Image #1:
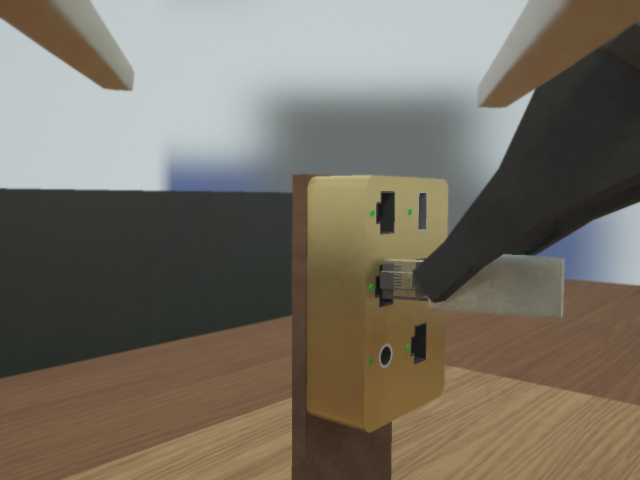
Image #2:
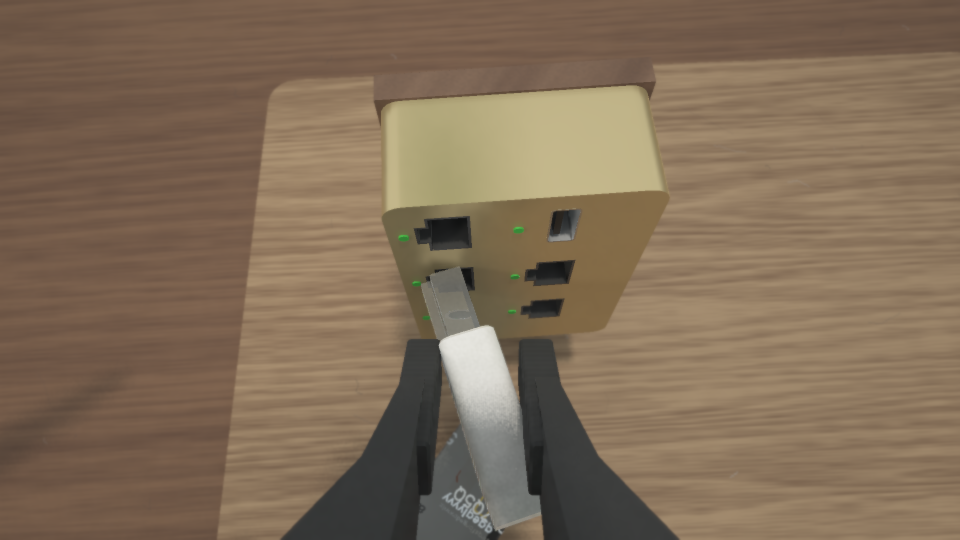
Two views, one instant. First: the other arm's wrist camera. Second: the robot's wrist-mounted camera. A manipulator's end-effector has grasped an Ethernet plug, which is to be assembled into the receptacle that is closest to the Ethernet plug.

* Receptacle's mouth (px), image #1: [386, 284]
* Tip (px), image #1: [385, 278]
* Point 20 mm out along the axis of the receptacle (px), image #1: [444, 291]
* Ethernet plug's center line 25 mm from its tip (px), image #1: [466, 282]
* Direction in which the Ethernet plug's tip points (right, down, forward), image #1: [-0.90, -0.03, 0.43]
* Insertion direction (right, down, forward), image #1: [-0.77, -0.05, 0.63]
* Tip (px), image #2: [445, 280]
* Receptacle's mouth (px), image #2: [455, 280]
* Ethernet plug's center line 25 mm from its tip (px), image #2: [480, 388]
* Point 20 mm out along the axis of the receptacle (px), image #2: [460, 368]
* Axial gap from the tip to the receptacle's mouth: 1 mm
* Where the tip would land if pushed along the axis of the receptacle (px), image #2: [445, 276]
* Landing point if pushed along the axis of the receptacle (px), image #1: [383, 277]
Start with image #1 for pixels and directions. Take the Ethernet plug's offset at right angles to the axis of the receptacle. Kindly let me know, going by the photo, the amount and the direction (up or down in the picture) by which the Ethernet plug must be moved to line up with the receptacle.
Down, 2 mm
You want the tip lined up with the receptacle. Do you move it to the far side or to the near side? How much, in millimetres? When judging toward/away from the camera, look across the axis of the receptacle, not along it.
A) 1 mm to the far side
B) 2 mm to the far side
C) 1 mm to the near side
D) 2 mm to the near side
B
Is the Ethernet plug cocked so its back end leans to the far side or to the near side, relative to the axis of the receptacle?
Far side
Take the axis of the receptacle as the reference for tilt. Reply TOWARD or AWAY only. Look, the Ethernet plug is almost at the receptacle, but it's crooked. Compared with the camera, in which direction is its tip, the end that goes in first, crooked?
TOWARD
